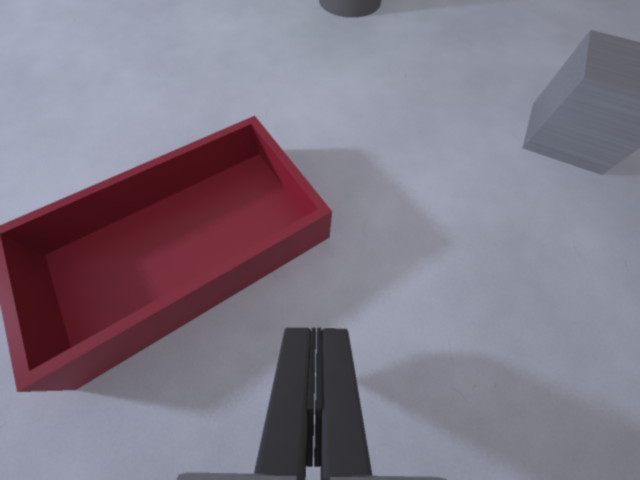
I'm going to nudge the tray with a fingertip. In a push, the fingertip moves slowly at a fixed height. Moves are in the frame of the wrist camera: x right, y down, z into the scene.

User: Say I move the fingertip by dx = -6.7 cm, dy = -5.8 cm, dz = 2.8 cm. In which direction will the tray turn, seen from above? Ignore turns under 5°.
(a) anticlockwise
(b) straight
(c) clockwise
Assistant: a

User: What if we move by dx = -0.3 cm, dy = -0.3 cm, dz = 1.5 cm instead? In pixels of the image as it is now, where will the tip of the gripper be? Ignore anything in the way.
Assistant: (309, 327)

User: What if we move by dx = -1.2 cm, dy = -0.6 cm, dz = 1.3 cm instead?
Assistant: (286, 321)

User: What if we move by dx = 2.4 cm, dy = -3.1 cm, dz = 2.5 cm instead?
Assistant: (372, 254)

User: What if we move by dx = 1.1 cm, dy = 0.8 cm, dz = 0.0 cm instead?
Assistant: (347, 373)

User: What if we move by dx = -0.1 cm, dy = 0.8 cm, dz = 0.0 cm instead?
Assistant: (313, 374)
